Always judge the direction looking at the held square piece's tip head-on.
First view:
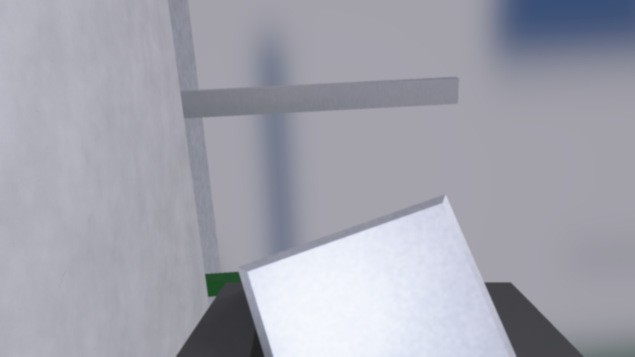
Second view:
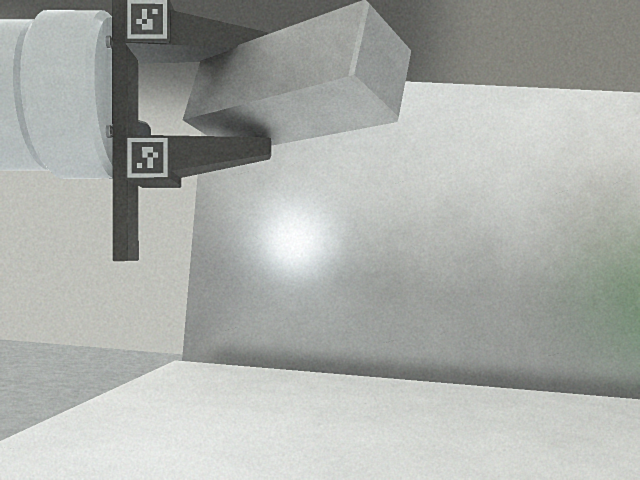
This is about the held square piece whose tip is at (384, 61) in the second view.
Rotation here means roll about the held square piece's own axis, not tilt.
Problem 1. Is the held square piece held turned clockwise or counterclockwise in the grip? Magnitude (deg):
clockwise, 19 degrees
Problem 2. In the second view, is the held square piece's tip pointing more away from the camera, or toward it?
toward
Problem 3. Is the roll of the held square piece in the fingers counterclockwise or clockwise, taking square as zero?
clockwise
